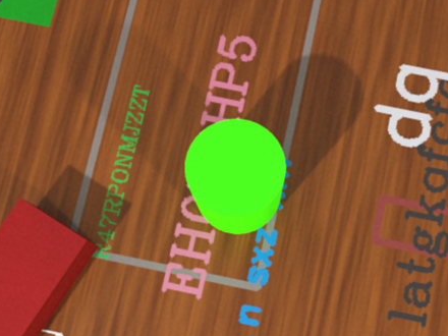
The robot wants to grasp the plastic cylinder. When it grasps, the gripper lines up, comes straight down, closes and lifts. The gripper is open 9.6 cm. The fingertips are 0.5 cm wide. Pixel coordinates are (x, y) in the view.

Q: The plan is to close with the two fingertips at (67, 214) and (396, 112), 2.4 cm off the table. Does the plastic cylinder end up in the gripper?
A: Yes.
